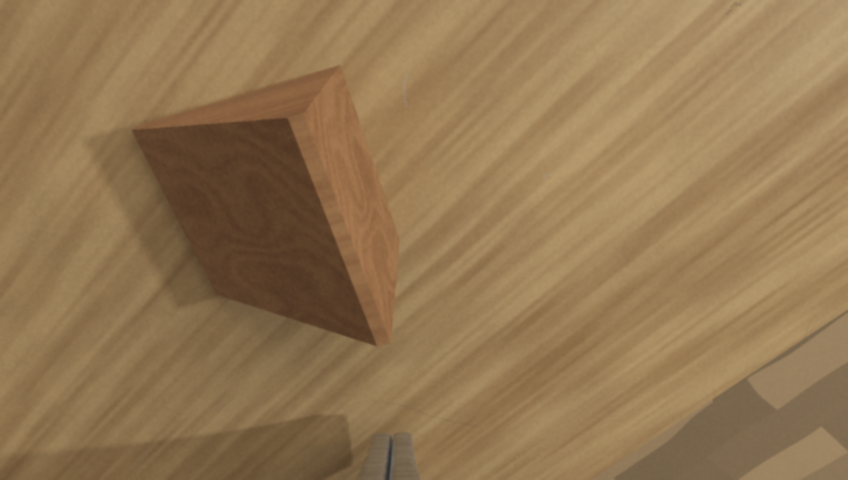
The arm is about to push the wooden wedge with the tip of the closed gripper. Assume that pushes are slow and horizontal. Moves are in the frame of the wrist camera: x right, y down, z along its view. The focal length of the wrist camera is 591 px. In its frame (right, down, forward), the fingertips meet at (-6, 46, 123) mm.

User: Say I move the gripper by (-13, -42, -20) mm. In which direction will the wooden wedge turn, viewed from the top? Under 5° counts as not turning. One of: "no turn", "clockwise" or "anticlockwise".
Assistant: no turn

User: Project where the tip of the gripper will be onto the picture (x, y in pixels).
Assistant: (312, 260)

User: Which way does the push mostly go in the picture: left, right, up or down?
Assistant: up
